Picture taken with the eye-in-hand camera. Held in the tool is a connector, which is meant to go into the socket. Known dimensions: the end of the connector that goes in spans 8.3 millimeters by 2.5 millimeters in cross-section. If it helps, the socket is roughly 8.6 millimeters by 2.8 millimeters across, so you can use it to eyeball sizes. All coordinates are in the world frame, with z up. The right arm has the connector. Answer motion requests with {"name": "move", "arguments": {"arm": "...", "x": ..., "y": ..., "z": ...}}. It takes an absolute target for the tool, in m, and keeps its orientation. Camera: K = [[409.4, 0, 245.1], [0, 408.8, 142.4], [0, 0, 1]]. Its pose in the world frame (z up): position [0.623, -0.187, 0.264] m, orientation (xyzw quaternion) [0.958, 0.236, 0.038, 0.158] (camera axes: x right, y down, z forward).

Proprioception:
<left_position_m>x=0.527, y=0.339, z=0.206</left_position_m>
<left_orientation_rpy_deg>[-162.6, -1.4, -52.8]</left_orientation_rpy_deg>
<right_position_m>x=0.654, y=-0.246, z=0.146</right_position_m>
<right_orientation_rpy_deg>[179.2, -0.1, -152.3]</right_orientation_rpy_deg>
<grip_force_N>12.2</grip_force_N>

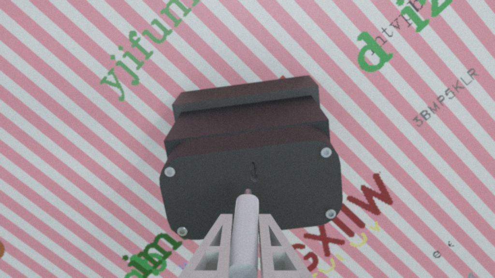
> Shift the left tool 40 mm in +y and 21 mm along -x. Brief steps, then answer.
Now at x=0.527, y=0.339, z=0.206
Move by x=-0.021, y=0.040, z=0.000
x: 0.527 - 0.021 = 0.506
y: 0.339 + 0.040 = 0.379
z: 0.206 + 0.000 = 0.206
Final answer: {"name": "move", "arguments": {"arm": "left", "x": 0.506, "y": 0.379, "z": 0.206}}
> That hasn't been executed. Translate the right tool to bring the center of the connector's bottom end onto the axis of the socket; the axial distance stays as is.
{"name": "move", "arguments": {"arm": "right", "x": 0.655, "y": -0.242, "z": 0.146}}
